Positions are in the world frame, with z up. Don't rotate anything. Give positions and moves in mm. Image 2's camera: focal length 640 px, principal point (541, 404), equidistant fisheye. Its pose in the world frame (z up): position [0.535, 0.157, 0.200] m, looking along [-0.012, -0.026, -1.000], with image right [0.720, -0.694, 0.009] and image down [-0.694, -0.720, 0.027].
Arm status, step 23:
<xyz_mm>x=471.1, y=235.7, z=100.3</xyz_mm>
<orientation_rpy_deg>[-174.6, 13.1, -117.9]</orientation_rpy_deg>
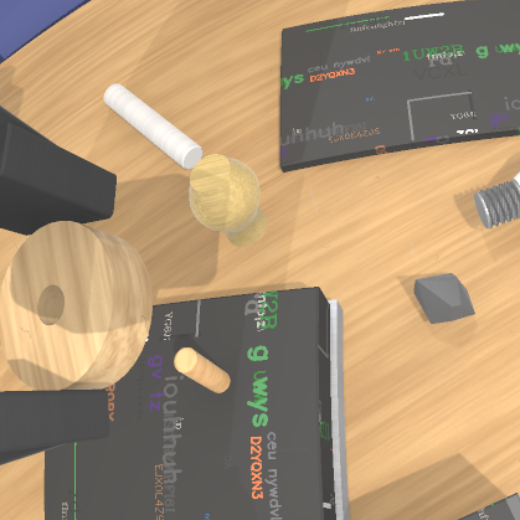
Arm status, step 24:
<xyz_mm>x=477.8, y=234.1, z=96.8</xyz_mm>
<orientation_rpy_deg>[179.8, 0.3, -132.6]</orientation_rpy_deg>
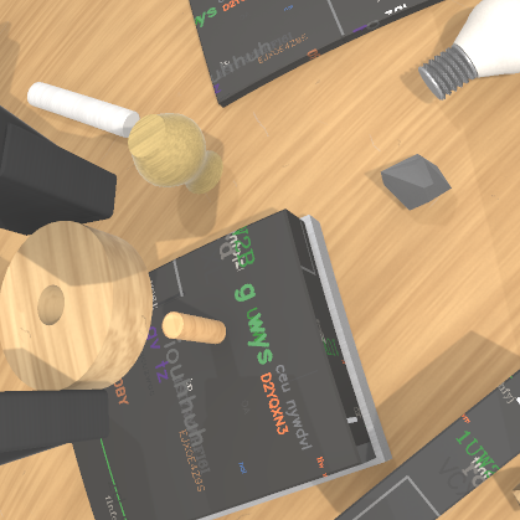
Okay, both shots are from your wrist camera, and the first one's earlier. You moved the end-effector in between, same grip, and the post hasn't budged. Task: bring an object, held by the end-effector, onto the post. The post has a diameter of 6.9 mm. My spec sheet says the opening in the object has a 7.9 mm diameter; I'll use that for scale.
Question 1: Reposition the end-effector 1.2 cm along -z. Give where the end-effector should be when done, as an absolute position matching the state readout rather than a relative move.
x=477.8, y=234.1, z=84.8

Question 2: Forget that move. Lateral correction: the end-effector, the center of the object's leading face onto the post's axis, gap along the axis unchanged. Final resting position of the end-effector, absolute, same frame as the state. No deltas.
x=477.8, y=234.1, z=96.8
